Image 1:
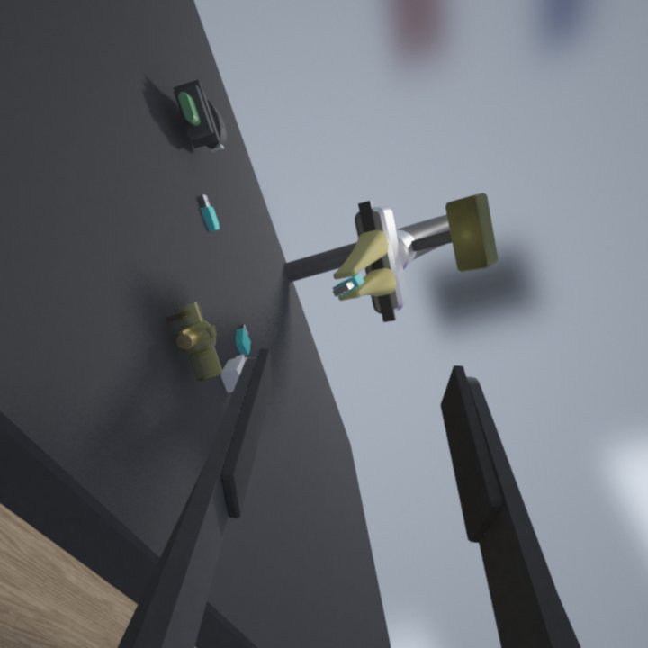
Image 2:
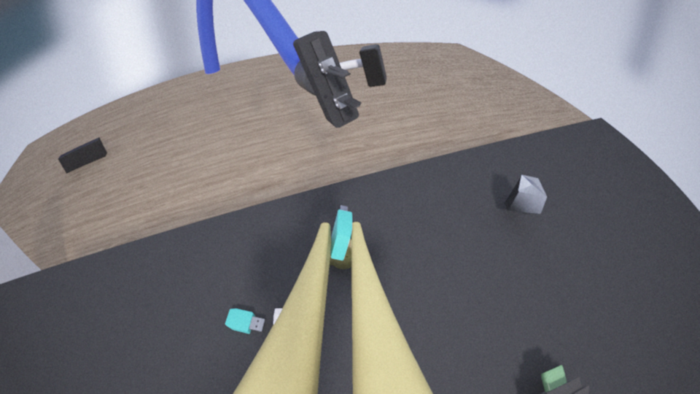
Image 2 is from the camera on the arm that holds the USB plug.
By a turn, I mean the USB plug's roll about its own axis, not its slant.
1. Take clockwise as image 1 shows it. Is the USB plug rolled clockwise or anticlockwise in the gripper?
Anticlockwise
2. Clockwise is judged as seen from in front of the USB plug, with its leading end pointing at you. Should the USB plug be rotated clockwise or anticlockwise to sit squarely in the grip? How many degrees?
Clockwise, 15 deg
